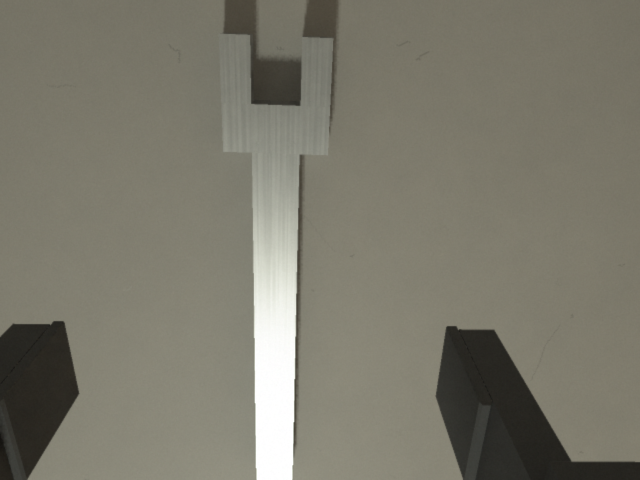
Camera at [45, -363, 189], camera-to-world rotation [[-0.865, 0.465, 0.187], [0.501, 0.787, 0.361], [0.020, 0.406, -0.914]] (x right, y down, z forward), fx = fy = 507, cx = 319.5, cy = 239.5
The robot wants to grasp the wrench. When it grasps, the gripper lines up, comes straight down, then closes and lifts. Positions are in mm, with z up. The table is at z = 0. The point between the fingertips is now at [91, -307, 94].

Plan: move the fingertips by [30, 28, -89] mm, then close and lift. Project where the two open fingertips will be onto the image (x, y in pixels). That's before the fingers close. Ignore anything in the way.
[154, 302] and [353, 305]

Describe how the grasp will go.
It's held firmly, and lifts cleanly.
